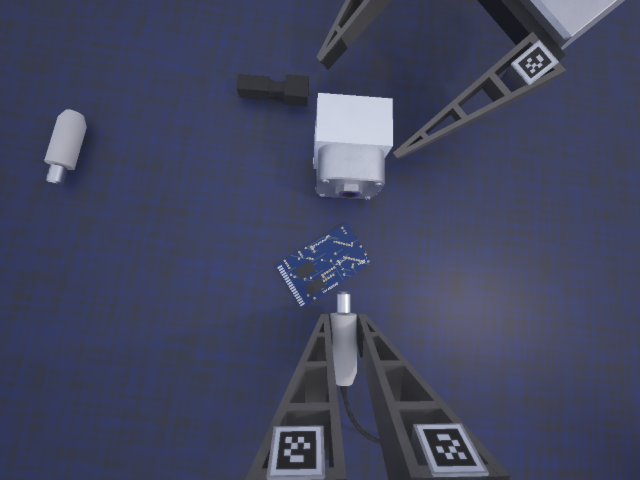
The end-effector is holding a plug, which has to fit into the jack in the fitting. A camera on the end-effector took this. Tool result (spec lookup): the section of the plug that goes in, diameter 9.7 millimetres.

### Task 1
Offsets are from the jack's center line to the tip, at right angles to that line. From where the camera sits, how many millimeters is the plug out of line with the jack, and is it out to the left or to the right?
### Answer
2 mm, to the left

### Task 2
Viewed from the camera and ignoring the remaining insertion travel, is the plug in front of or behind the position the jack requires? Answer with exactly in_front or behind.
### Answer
in_front

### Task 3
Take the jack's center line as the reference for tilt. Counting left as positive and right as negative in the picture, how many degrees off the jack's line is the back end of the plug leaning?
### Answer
-2°

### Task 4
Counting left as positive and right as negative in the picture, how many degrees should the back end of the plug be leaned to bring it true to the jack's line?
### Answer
2°
